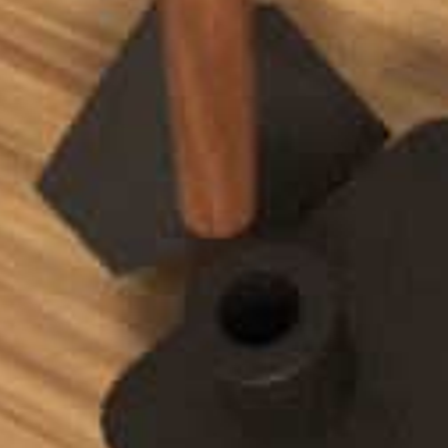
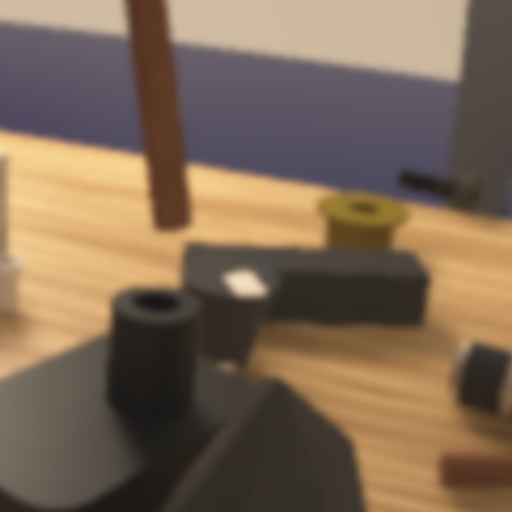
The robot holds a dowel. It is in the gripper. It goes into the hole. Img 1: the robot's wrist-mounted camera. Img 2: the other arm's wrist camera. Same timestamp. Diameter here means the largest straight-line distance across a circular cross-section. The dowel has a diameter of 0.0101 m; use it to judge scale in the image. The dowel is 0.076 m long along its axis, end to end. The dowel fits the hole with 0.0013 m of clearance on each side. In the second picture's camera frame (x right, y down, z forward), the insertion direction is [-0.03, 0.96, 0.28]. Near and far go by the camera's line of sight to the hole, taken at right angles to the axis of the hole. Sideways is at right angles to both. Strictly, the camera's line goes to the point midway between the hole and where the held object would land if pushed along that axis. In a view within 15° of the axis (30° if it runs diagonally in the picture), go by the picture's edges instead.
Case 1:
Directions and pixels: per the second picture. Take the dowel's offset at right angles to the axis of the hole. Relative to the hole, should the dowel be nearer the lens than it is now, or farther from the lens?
Farther
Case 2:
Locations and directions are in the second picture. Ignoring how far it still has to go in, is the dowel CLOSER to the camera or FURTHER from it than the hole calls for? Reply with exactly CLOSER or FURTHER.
CLOSER
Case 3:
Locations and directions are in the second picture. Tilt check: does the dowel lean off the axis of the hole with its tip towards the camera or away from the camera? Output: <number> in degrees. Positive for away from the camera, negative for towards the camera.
+1.8
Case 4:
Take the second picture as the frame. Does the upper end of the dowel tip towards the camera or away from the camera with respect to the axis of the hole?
Towards
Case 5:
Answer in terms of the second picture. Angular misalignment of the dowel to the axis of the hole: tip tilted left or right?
Right
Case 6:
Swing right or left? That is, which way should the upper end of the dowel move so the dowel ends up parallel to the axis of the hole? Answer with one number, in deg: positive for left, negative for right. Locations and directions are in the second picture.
-10.0
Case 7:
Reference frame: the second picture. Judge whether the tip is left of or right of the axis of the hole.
Right
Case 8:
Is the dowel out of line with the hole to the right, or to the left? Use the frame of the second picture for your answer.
right
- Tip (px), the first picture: (217, 204)
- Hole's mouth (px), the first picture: (259, 308)
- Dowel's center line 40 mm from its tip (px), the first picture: (208, 38)
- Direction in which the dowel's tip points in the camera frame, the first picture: [-0.18, 0.50, 0.85]
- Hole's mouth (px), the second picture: (156, 302)
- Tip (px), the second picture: (173, 224)
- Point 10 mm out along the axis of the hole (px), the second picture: (159, 266)
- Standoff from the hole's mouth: 23 mm
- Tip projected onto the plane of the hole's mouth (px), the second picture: (166, 311)
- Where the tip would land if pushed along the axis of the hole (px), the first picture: (249, 277)
